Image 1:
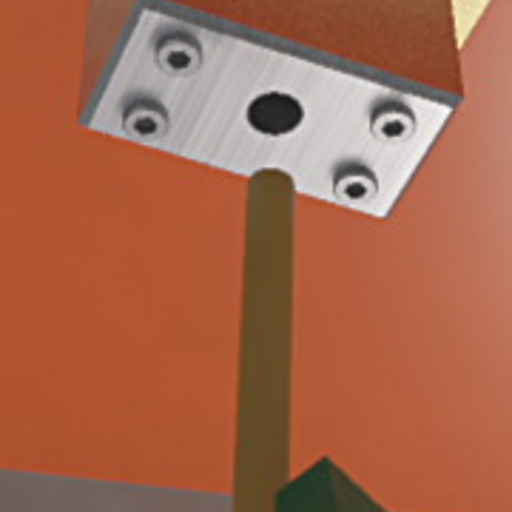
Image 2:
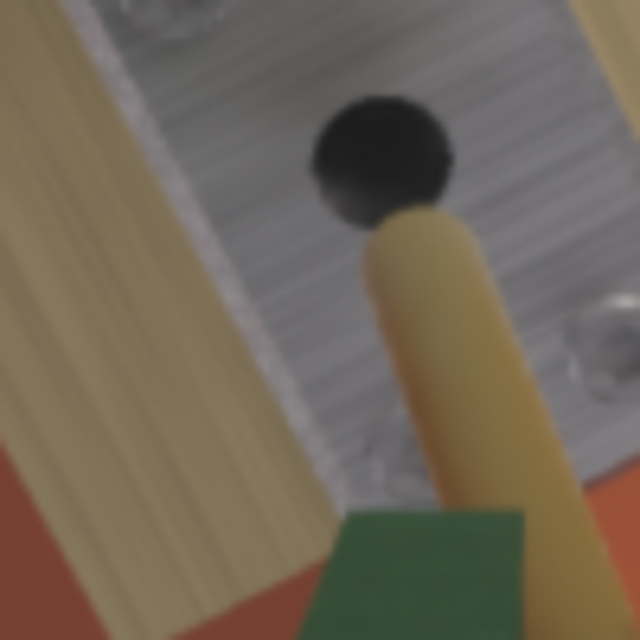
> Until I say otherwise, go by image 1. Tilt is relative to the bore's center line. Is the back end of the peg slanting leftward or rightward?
It slants leftward.

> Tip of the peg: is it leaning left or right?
Right.

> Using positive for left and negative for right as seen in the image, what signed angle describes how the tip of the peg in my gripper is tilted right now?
-2°
